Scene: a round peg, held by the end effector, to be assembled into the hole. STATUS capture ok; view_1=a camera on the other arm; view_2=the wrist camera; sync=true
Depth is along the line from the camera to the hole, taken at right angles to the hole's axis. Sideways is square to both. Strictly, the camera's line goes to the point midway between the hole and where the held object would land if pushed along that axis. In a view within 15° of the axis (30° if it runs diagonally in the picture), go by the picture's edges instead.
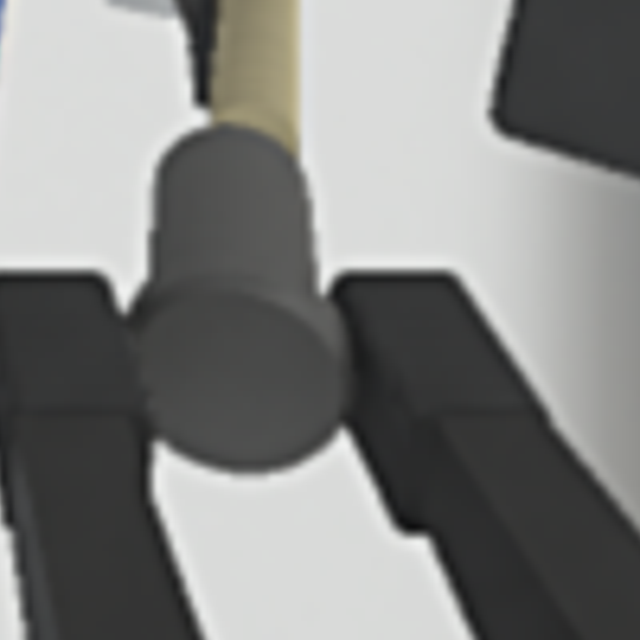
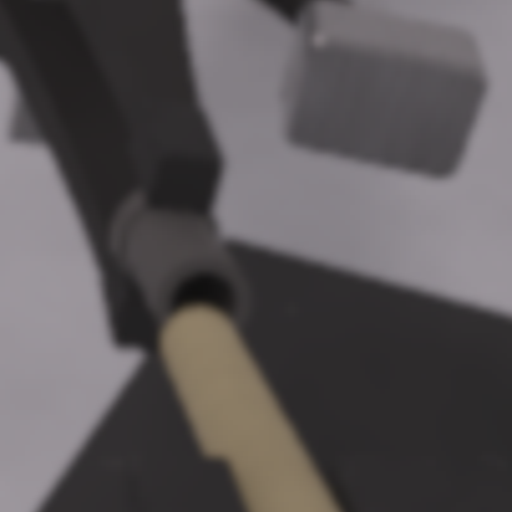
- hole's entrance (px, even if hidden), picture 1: [230, 193]
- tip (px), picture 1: [253, 148]
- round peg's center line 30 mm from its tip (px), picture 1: [260, 22]
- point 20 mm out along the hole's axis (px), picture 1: [228, 79]
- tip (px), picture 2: [198, 343]
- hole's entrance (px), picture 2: [203, 303]
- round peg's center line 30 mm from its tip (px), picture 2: [263, 472]
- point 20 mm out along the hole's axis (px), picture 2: [246, 377]
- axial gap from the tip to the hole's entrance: 18 mm
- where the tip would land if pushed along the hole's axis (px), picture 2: [165, 280]
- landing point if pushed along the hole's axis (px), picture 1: [258, 257]

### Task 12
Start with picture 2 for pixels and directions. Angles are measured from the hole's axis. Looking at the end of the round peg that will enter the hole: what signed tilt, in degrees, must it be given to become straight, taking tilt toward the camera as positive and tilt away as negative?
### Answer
3.8°

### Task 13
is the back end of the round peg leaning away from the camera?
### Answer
no

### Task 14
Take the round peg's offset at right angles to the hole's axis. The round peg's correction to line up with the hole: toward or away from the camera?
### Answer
Away

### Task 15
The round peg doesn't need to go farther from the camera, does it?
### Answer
Yes, it does.

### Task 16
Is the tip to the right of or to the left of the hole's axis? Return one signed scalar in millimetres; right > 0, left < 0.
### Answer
-3

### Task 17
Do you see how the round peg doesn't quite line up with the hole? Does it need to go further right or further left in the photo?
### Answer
It needs to go further right.
